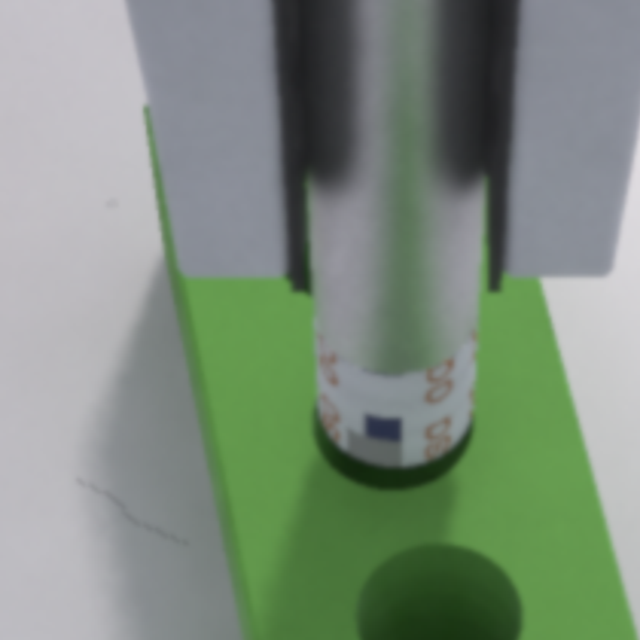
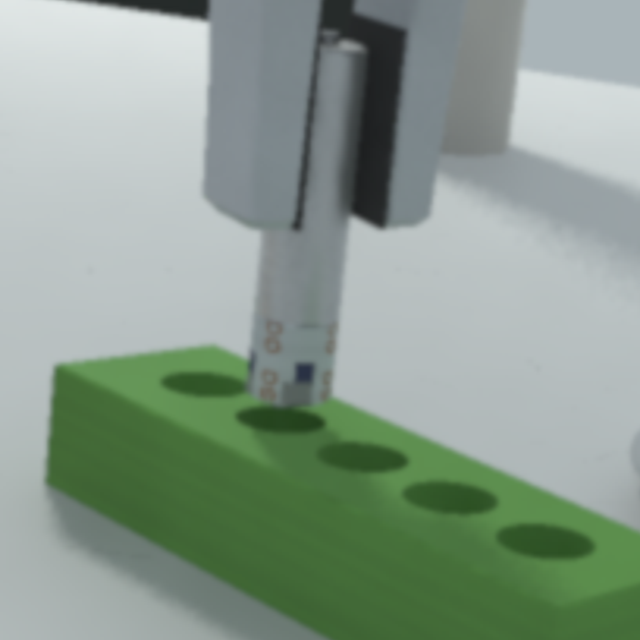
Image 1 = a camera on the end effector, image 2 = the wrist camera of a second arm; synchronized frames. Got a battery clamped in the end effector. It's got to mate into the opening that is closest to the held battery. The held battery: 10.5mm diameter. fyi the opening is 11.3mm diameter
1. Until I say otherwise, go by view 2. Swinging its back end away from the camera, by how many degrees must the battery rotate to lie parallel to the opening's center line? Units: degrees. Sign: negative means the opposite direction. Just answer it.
0.0

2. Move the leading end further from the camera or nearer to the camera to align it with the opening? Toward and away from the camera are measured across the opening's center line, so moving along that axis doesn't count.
further

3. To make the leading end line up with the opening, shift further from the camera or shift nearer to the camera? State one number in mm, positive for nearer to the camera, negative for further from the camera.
-0.7

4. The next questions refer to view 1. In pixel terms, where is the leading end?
x=396, y=403

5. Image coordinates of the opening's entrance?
x=392, y=421

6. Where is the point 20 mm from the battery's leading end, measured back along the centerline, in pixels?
x=396, y=203

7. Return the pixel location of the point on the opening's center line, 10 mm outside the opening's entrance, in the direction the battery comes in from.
x=392, y=331

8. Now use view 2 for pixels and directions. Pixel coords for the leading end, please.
x=288, y=395

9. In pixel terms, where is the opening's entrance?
x=280, y=419

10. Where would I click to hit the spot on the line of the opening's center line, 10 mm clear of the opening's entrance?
x=288, y=342

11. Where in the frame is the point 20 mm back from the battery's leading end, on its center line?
x=304, y=238

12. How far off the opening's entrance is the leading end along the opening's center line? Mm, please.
3.4 mm

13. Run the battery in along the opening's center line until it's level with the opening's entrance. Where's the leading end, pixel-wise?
x=286, y=421

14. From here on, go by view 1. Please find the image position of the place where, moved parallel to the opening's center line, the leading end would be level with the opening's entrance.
x=396, y=433
